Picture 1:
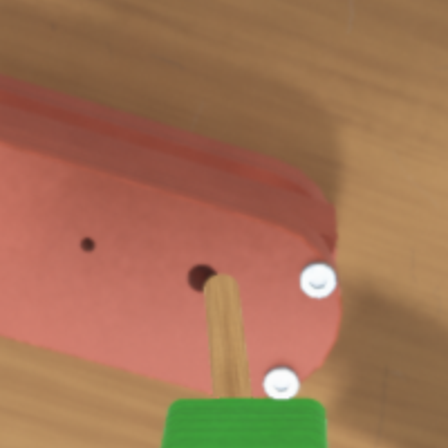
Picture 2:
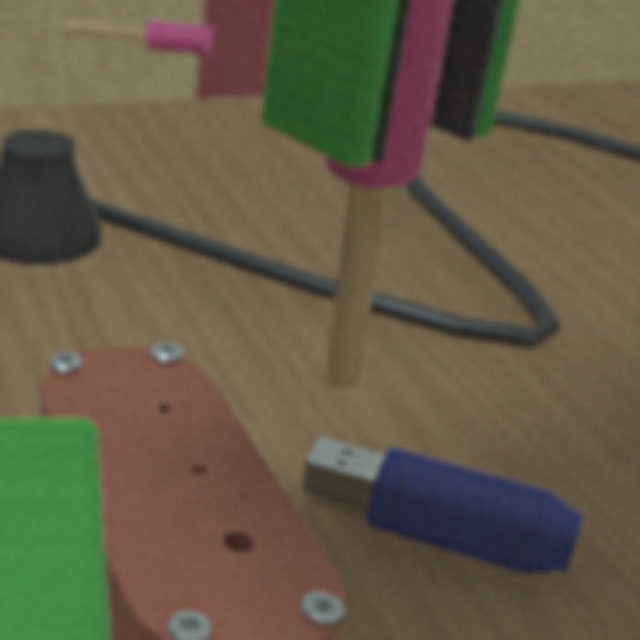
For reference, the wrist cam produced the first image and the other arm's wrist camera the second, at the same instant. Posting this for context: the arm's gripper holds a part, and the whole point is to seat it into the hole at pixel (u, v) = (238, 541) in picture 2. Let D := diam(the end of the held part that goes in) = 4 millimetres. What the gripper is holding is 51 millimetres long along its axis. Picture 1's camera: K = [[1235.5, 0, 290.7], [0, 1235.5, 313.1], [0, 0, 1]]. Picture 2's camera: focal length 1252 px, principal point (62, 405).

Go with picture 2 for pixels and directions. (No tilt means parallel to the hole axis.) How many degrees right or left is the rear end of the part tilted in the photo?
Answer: 2° left.
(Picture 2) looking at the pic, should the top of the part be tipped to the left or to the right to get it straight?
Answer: right
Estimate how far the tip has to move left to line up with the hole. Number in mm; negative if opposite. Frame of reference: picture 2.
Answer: 9
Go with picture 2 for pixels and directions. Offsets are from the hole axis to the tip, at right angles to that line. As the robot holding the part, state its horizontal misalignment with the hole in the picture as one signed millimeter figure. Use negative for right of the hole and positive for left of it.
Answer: -9 mm
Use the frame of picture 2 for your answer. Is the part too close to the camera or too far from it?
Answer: Too far
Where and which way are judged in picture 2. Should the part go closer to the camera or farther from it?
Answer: Closer
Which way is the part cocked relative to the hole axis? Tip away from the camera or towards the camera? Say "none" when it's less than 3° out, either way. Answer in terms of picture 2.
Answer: away
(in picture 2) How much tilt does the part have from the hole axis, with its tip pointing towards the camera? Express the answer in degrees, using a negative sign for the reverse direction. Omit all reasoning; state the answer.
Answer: -10
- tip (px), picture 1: (221, 289)
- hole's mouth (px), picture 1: (202, 278)
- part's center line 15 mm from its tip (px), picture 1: (229, 363)
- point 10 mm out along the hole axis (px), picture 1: (197, 308)
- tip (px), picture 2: (341, 378)
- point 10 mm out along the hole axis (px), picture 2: (247, 479)
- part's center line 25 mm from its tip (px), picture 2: (367, 200)
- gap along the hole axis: 24 mm
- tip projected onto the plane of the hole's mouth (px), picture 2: (313, 537)
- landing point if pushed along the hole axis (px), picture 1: (231, 216)
